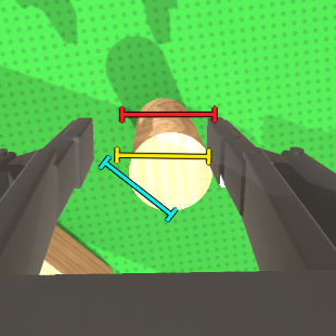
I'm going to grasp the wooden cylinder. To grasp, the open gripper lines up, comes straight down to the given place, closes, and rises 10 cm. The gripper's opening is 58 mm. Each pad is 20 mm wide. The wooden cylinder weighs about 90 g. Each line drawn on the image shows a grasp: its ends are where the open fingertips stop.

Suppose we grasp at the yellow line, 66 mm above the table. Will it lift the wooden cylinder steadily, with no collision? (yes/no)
yes
